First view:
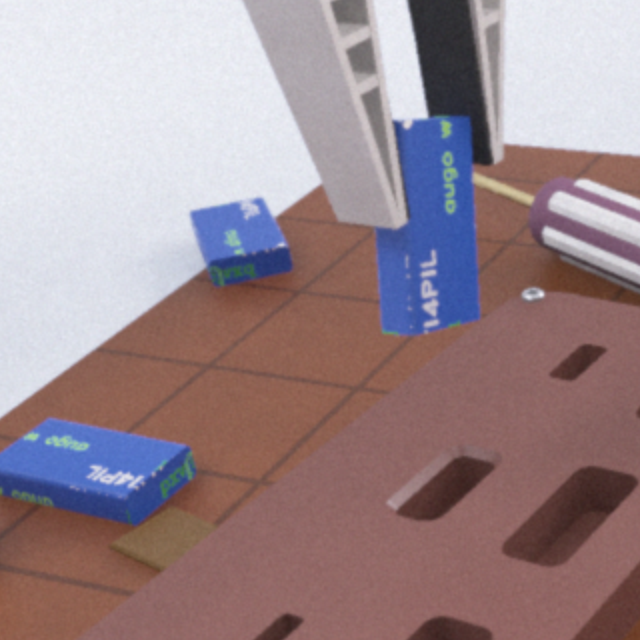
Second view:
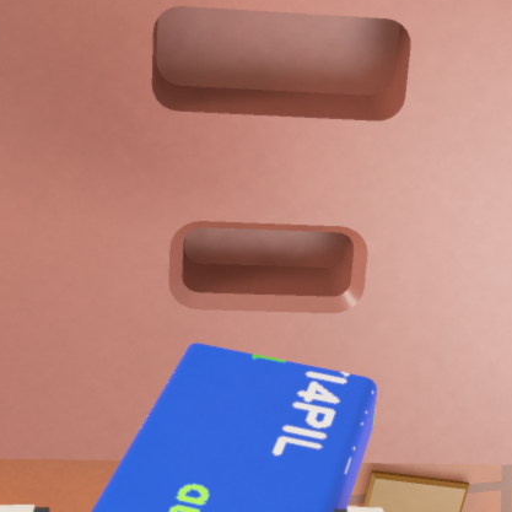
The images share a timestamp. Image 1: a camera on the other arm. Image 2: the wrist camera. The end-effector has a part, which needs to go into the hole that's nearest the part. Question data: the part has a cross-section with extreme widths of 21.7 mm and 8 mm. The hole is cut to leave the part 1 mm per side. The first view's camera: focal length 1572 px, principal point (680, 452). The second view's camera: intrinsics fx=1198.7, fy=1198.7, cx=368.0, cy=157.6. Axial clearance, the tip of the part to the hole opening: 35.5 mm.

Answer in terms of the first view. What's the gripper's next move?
Tilt the part's tail end 5° left and 18° to the near side, pivoting on its leading end. Move the part 2 mm left and 2 mm to the far side. Then guide it straight in.

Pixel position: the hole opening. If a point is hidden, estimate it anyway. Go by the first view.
(445, 481)

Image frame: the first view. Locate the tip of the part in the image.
(432, 326)

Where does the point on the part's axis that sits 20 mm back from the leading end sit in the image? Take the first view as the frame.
(426, 218)

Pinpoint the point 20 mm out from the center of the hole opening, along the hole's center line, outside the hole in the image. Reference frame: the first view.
(431, 394)

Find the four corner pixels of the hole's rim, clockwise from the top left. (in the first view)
(389, 507), (457, 447), (498, 457), (431, 518)

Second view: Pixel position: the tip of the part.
(279, 388)

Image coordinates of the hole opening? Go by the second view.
(268, 268)

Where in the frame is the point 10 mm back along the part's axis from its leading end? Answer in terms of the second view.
(253, 447)

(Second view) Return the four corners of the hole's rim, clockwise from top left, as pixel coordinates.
(183, 232), (356, 238), (350, 302), (180, 298)

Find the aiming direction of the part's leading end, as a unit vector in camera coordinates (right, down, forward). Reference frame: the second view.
[0.21, -0.44, 0.87]

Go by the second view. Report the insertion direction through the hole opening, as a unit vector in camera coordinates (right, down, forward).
[-0.11, -0.36, 0.93]

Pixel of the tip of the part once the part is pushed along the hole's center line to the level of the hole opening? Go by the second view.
(269, 250)

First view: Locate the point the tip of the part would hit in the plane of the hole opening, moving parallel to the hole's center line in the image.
(456, 484)

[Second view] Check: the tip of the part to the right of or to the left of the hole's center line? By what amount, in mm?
0 mm

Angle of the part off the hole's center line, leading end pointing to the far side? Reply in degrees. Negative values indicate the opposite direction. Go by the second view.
-5
